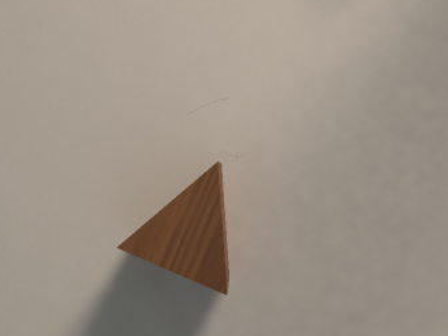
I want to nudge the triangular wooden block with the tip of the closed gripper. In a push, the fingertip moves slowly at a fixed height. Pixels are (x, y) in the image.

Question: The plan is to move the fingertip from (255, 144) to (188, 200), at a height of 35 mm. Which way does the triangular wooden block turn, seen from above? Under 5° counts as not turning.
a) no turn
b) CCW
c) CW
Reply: b
